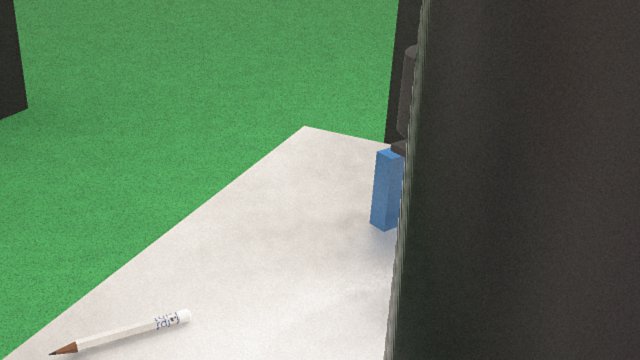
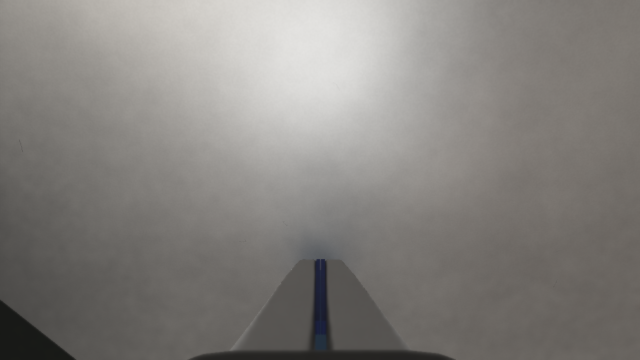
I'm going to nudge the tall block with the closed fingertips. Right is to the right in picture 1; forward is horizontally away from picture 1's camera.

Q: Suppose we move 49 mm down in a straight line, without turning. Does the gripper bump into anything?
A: Yes
